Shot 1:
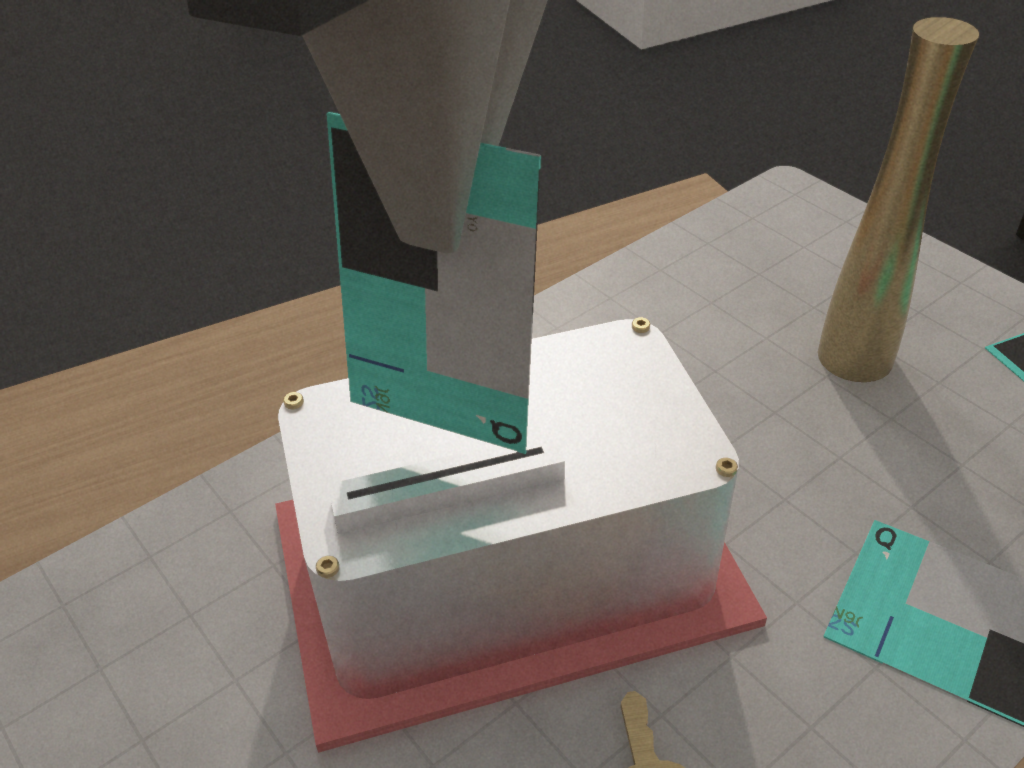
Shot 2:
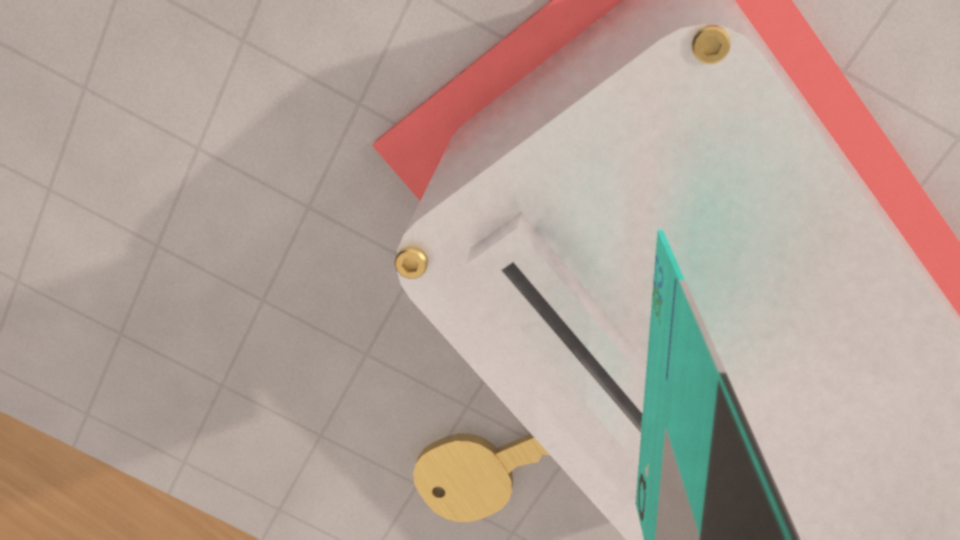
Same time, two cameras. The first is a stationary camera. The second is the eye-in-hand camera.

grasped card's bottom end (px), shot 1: (435, 426)
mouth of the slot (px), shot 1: (447, 472)
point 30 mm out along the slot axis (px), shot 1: (439, 394)
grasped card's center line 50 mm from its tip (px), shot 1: (432, 270)
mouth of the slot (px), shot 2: (603, 378)
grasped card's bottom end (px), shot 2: (647, 374)
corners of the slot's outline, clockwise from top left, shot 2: (500, 270), (513, 261), (698, 478), (685, 485)
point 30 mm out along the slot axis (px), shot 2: (599, 477)
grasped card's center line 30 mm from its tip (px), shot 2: (680, 482)
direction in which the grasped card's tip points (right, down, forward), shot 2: [-0.01, -0.42, 0.91]
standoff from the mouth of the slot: 8.5 mm
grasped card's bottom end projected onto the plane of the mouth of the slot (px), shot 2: (646, 350)
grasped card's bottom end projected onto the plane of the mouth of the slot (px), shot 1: (438, 447)

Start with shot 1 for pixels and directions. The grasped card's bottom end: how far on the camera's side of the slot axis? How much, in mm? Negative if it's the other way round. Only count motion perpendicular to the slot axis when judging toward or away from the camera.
-9.6

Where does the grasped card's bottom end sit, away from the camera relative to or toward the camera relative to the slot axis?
away

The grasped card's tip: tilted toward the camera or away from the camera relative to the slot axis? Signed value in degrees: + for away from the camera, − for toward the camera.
-7

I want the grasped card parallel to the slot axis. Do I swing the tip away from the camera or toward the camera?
away

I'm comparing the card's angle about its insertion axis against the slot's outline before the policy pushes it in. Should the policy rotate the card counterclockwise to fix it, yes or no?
Yes.

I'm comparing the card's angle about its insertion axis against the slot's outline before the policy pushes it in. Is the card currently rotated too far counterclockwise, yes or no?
No.

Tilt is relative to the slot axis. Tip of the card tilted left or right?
Left

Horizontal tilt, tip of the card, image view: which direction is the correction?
Right

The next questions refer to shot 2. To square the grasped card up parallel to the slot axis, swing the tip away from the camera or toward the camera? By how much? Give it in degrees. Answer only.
away, 1°
